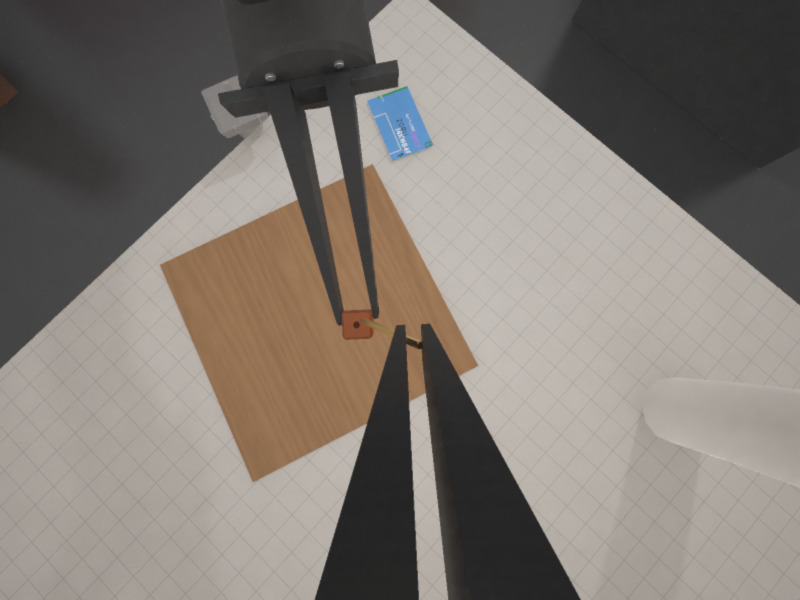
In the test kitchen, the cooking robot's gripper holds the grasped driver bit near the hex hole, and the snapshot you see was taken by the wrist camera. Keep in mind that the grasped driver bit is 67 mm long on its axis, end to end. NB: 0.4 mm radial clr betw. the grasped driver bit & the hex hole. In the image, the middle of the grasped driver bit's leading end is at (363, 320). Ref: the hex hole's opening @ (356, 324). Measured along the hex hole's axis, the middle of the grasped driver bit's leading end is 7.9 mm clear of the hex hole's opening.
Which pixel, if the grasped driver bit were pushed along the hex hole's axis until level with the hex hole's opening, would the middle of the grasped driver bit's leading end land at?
(364, 320)

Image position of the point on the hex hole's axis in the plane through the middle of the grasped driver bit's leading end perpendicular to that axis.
(355, 325)

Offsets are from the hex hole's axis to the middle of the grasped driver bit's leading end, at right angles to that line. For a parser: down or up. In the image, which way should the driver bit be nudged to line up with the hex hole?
down

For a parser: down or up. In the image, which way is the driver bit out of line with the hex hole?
up

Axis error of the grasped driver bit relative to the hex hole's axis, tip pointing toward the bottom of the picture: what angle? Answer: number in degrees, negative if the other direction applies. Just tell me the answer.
-6.0

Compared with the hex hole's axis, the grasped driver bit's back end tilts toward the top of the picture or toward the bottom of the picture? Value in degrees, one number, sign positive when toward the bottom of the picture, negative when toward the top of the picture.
+6.0

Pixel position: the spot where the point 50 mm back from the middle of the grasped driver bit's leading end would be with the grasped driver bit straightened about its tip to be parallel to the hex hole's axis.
(353, 324)

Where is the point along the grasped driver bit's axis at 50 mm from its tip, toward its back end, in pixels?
(401, 337)

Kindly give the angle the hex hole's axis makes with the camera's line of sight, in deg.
5.5°

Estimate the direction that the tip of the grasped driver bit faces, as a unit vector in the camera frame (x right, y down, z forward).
[-0.38, -0.08, 0.92]

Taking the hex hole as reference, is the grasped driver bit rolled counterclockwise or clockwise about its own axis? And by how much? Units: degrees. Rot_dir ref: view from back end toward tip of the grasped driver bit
Hard to tell from this view: probably between 35.0° clockwise and 5.0° counterclockwise. A closer look or another angle would help.
